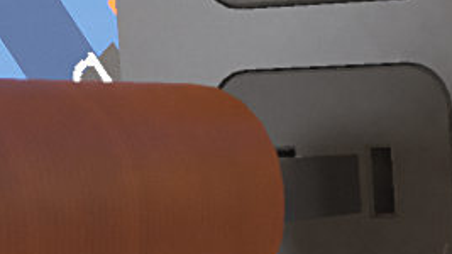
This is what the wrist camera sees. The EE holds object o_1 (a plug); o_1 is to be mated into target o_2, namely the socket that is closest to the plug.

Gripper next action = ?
It's lined up and straight, so slide it straight in.
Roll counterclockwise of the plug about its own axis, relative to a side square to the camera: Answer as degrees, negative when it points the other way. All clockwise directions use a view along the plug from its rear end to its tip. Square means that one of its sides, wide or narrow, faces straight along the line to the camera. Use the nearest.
-3.2
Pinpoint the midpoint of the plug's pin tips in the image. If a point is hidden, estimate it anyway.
(307, 184)
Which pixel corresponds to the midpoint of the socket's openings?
(332, 182)
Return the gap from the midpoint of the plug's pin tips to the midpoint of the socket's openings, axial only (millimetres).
3.7 mm
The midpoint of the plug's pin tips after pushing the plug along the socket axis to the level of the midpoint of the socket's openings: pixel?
(330, 182)
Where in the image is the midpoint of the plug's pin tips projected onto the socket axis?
(308, 184)
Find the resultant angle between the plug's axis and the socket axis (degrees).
0.1°
